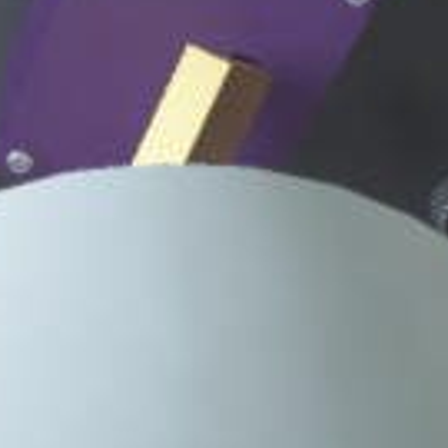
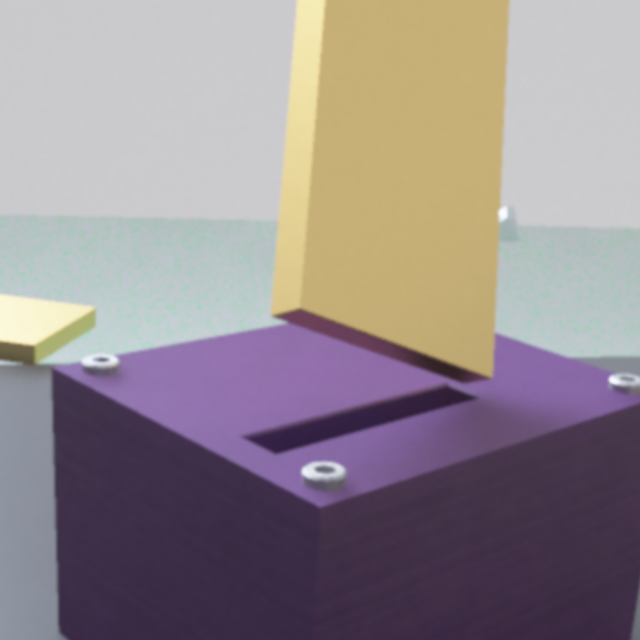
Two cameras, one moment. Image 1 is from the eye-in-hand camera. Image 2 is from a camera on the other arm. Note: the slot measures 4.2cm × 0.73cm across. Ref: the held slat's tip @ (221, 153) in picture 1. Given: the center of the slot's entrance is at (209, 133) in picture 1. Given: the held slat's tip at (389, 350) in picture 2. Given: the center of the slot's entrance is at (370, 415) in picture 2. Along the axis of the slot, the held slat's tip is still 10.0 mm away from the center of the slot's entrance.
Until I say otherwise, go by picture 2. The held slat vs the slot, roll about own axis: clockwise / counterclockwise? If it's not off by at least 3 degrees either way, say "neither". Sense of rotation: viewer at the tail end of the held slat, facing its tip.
neither
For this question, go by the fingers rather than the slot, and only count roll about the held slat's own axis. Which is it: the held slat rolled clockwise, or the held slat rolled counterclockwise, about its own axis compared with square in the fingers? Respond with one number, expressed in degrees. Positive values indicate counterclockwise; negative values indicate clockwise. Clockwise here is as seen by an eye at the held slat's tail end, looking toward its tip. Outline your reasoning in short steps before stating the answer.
Across its tip, its midline runs from (374, 353) to (404, 347)
Square in the fingers, that would run from (369, 350) to (408, 349)
So it's rolled about 27° clockwise
=> -27
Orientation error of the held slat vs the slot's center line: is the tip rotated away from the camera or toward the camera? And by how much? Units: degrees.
Toward, 34 degrees
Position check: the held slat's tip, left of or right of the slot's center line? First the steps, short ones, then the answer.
Tip at (389, 350), slot at (370, 415)
Gap along the axis ≈ 10.0 mm
Pushed straight in, it lands at (384, 414)
Its miss has a component of 14.2 px right
Scale that way ≈ 6.7 px/mm
Offset = 14.2 / 6.7 = 2.1 mm
=> Right
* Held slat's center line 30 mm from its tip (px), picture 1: (206, 162)
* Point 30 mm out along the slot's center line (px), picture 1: (223, 214)
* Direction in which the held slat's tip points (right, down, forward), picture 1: [0.17, -0.02, 0.99]
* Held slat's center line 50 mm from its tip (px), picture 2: (408, 40)
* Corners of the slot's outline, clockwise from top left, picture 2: (242, 436), (448, 383), (481, 396), (276, 453)
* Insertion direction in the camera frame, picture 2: [-0.08, 0.93, 0.36]
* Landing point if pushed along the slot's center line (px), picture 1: (217, 128)
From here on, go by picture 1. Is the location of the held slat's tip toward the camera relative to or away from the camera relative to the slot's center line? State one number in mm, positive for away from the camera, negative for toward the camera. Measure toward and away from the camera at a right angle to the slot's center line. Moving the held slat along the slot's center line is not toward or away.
-1.1
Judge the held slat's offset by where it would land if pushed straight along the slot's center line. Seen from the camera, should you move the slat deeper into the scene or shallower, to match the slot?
Deeper
